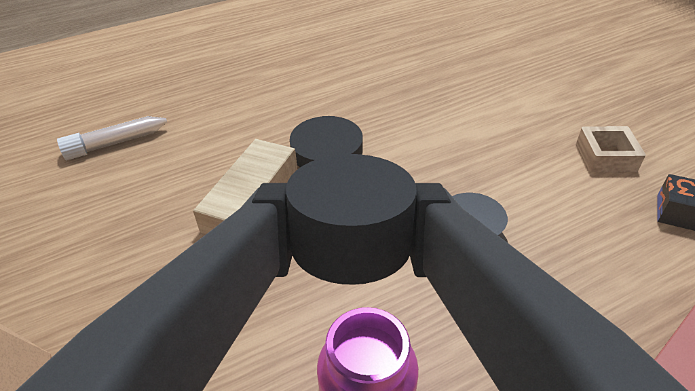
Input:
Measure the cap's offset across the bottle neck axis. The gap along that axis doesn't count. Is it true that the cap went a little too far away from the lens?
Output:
Yes

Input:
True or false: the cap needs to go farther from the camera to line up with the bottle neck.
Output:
False

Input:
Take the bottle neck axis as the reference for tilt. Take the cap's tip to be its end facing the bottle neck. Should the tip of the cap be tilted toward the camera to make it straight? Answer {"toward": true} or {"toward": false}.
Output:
{"toward": false}

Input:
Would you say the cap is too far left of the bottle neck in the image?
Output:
Yes

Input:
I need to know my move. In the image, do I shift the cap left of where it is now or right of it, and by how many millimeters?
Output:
Right of it, 6 mm

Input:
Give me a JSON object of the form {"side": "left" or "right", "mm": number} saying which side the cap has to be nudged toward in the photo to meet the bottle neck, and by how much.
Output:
{"side": "right", "mm": 6}
